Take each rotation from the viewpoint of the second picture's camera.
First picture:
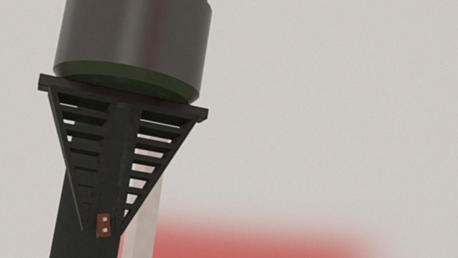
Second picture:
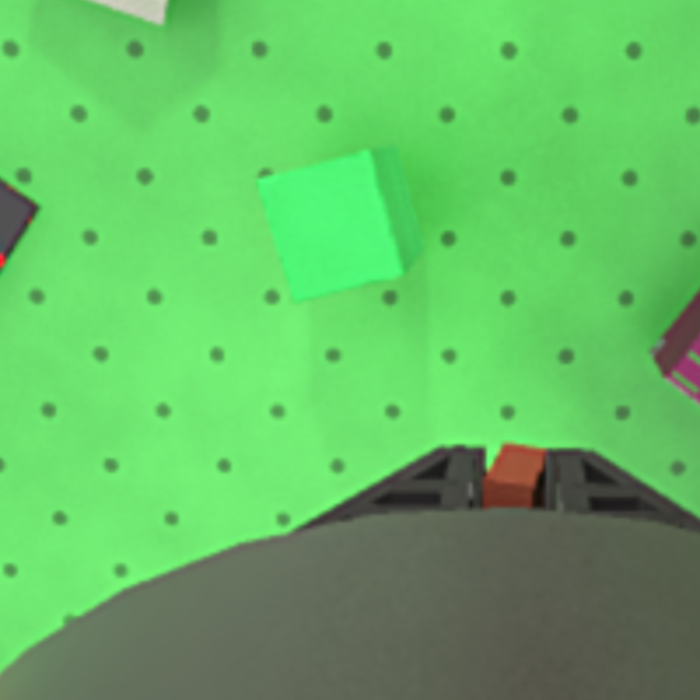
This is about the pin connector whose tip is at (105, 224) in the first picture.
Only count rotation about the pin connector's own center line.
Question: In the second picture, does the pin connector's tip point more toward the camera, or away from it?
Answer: Away
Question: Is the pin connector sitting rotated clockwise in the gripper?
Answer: Yes
